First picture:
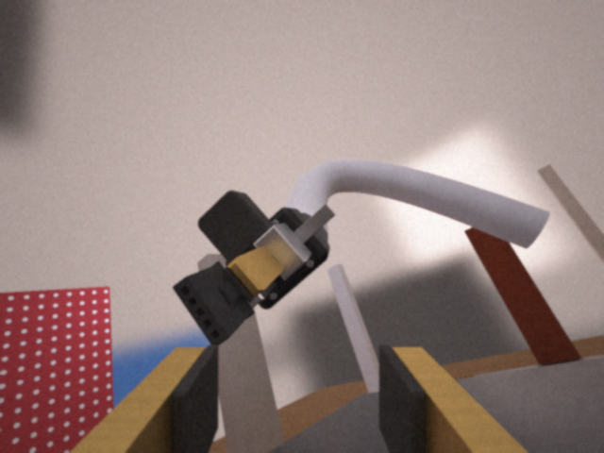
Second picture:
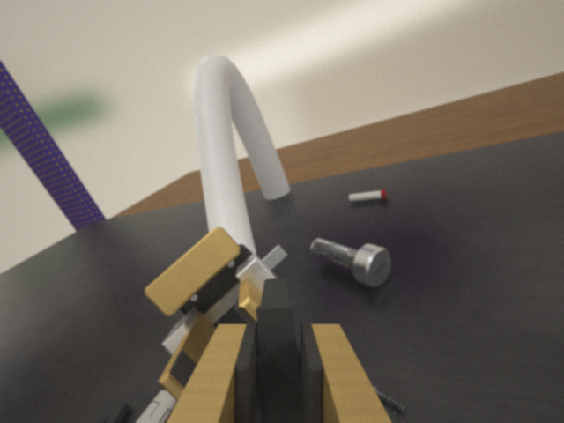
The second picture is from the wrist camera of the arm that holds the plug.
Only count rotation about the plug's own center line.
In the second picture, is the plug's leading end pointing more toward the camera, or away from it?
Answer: Away
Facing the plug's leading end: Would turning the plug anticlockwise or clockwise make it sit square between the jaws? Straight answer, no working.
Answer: Anticlockwise
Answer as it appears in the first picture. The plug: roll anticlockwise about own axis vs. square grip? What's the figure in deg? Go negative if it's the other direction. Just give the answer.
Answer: -6
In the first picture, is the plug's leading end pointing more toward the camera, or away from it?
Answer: Toward
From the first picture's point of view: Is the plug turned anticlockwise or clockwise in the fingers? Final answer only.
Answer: Clockwise
